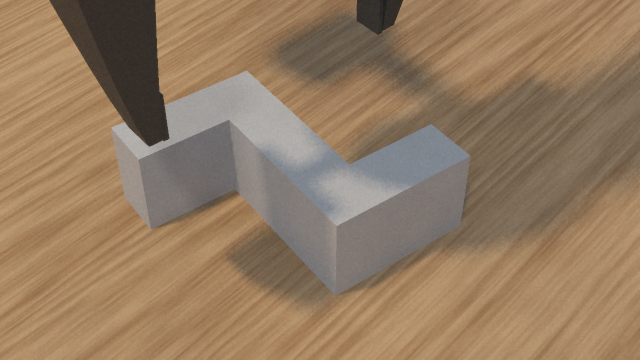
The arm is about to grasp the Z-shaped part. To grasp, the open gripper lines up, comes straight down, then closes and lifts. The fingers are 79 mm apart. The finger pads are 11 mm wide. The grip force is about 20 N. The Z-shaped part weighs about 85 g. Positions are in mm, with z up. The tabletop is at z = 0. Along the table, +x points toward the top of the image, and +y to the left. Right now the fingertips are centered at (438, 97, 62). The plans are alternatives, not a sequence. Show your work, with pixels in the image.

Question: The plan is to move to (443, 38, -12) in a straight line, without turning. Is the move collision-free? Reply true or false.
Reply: Path of the gripper's tip: (269, 76) to (442, 232)
Height above the table: 62 mm to -12 mm
After 66 mm, a finger hits the Z-shaped part at (315, 251).
Answer: false

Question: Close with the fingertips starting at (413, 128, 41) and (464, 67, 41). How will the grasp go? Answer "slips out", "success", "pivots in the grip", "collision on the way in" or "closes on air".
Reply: Open fingertips: (167, 183) and (364, 80)
Their height above the table: 41 mm
Way in: clear.
Between the pads: nothing. They close 9 mm short of it.
Answer: closes on air

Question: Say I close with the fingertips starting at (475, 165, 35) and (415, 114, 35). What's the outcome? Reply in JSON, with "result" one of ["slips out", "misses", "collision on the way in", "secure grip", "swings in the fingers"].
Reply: Open fingertips: (84, 75) and (217, 195)
Their height above the table: 35 mm
Way in: clear.
Between the pads: nothing. They close 2 mm short of it.
Answer: {"result": "misses"}
